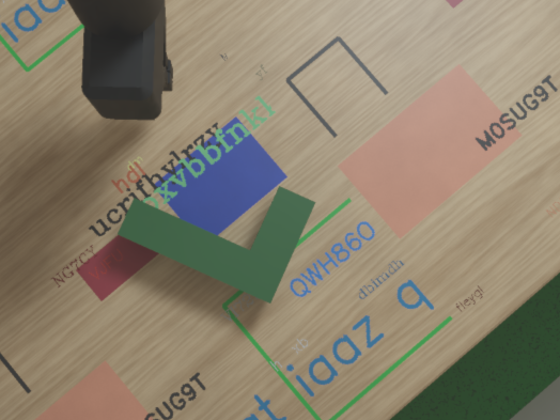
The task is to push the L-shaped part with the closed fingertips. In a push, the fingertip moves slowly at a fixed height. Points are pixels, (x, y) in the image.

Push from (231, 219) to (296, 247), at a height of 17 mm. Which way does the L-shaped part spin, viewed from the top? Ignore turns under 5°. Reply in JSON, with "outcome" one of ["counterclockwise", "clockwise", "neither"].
{"outcome": "clockwise"}
